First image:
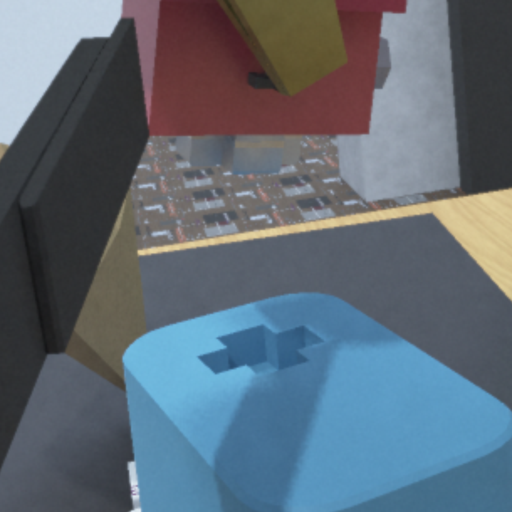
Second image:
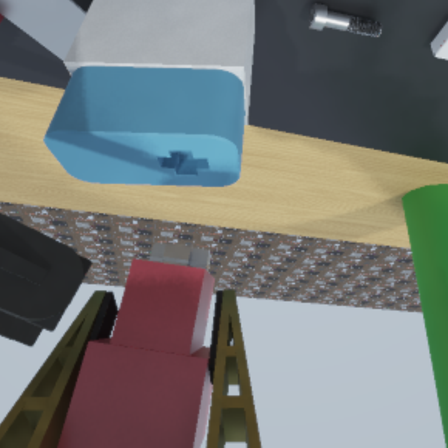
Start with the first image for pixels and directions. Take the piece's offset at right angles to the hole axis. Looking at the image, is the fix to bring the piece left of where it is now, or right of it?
The fix is to bring it right.
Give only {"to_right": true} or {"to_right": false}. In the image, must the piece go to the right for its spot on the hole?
{"to_right": true}
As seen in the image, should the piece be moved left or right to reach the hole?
Right
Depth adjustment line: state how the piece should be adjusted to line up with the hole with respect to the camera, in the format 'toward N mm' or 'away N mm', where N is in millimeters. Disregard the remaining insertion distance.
toward 4.3 mm
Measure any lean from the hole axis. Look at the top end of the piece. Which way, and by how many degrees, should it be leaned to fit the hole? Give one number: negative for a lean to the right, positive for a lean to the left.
+11°
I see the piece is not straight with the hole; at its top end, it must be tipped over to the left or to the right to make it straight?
It must be tipped to the left.
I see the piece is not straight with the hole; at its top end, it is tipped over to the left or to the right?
It is tipped to the right.
